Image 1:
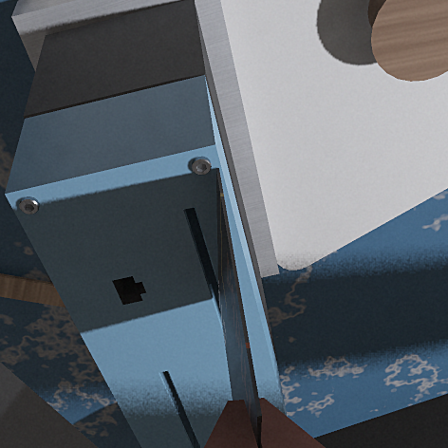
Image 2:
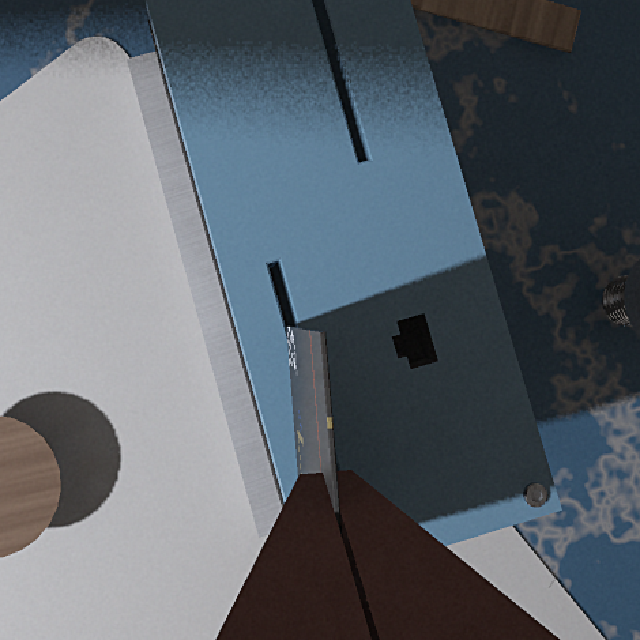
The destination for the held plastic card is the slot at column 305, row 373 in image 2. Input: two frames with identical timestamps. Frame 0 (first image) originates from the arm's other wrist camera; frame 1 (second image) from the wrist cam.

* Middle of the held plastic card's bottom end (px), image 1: [218, 237]
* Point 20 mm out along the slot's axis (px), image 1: [214, 316]

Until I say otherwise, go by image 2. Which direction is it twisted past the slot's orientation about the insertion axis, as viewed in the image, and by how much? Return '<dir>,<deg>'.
clockwise,11

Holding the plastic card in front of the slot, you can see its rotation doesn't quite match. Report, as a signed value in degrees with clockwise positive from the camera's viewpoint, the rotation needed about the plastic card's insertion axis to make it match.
-11 degrees
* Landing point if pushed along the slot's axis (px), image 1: [218, 237]
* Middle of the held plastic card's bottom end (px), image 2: [296, 439]
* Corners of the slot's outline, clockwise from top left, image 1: [185, 210], [194, 208], [230, 326], [222, 327]
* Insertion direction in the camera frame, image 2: [-0.06, 0.08, 0.99]
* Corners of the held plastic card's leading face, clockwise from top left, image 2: [286, 332], [290, 331], [307, 548], [303, 548]

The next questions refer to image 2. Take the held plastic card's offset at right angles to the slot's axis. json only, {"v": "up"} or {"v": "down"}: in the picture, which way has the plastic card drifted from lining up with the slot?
{"v": "down"}

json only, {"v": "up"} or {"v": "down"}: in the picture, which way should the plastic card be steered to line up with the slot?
{"v": "up"}
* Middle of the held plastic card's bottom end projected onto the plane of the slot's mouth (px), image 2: [296, 439]
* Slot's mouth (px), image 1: [209, 273]
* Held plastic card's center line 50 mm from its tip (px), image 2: [315, 473]
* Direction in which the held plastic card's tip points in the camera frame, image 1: [-0.09, -0.64, 0.76]
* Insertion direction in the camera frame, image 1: [-0.08, -0.64, 0.76]

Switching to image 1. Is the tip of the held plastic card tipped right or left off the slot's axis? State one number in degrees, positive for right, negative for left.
-1
